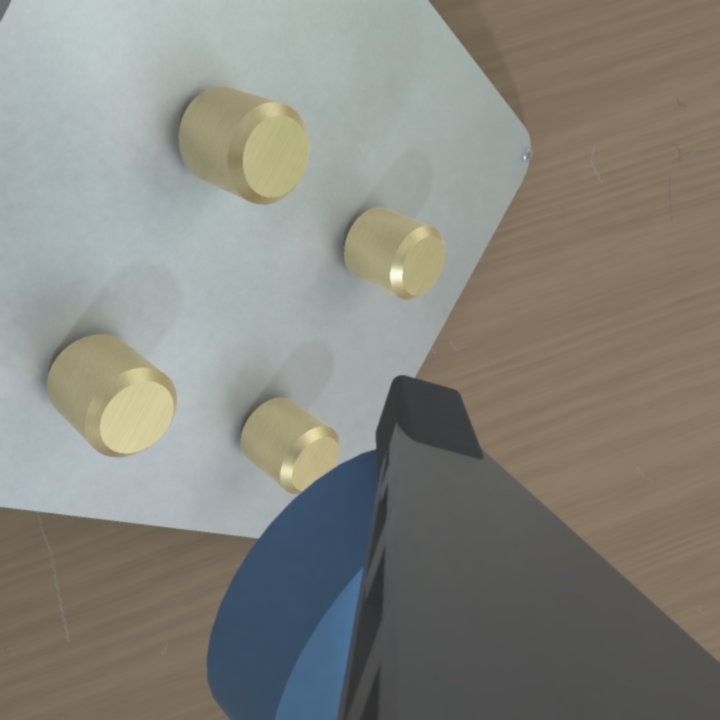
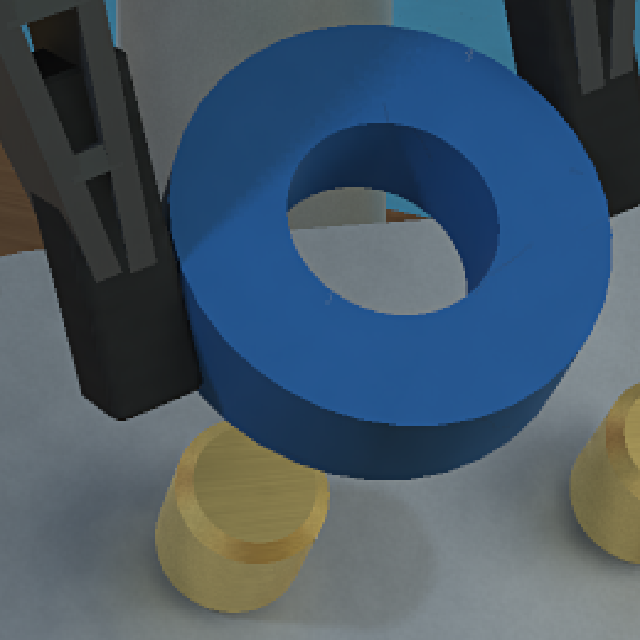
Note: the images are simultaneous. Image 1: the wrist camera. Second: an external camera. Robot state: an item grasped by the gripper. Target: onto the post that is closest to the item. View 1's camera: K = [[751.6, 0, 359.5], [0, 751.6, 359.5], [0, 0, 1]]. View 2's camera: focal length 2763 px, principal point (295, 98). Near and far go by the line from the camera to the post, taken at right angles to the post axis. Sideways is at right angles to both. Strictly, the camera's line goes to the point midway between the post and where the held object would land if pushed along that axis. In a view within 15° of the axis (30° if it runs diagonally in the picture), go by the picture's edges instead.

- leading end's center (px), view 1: (340, 584)
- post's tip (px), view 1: (138, 417)
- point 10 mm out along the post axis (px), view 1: (164, 441)
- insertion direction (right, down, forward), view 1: [-0.68, -0.40, 0.62]
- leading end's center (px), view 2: (365, 278)
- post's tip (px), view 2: (255, 483)
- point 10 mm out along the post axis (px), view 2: (269, 451)
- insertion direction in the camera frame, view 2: [-0.19, 0.51, 0.84]
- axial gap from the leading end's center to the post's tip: 57.5 mm
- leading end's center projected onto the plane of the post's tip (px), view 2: (268, 488)
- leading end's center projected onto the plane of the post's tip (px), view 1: (145, 411)

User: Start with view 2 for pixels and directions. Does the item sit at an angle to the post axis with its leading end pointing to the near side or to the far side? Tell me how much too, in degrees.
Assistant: 0.0 degrees

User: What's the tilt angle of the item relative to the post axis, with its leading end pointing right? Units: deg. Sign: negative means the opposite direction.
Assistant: 0.0

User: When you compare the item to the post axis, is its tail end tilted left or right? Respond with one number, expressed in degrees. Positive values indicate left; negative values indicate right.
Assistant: 0.0
